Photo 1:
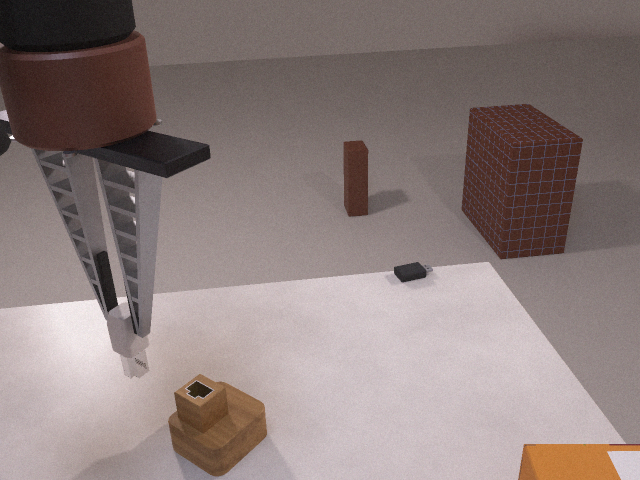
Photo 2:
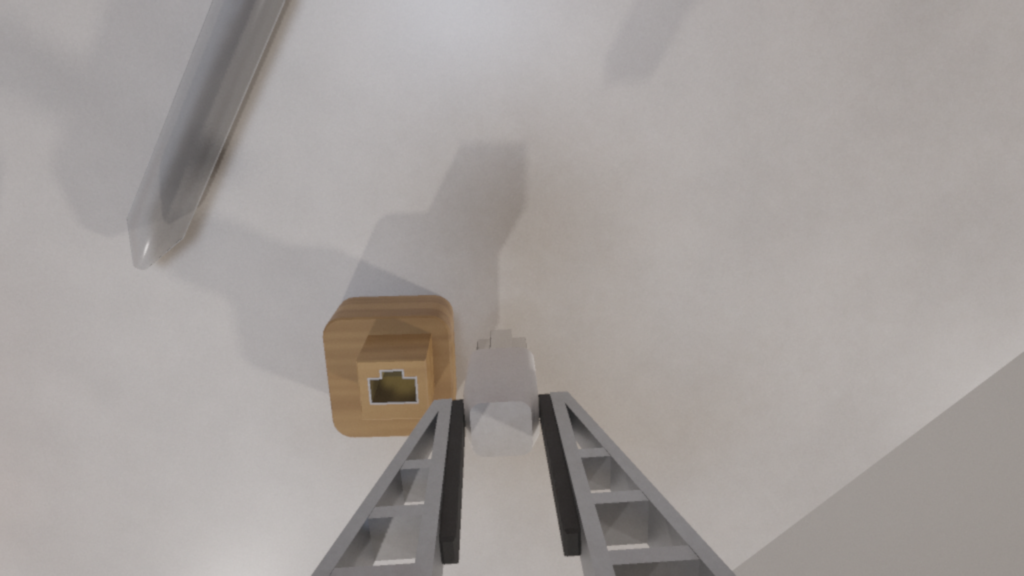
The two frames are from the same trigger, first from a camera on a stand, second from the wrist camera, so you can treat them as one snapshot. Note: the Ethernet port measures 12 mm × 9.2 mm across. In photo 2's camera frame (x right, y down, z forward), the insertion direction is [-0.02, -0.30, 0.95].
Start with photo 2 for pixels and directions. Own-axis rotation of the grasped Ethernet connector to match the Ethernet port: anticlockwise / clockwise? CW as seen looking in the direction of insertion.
clockwise

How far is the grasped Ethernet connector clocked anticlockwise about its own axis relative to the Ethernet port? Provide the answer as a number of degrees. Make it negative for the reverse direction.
2

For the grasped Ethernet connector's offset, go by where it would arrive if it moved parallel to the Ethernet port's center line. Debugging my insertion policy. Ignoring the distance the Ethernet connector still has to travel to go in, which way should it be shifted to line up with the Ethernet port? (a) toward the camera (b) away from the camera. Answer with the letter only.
b

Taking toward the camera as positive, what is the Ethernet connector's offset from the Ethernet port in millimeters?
19 mm

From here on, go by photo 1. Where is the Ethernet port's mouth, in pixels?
[199, 389]

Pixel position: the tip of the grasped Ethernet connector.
[136, 370]

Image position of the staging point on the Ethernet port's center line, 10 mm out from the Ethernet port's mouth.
[197, 373]

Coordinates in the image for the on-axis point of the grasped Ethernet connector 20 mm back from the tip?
[129, 339]

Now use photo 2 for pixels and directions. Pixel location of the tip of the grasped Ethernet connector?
[502, 350]

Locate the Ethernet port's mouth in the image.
[393, 390]

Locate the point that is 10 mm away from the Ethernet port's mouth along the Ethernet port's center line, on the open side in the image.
[387, 410]

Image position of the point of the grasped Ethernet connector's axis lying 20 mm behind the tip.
[502, 387]

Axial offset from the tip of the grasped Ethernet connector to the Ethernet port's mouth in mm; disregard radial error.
8 mm

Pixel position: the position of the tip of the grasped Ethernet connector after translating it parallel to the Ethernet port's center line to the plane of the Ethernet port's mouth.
[501, 337]

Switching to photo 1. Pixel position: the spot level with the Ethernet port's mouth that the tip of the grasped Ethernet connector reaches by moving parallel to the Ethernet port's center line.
[138, 382]

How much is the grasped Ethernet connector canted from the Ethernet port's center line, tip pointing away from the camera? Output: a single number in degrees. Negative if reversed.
3

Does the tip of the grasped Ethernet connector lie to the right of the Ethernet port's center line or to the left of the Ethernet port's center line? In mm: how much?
28 mm left
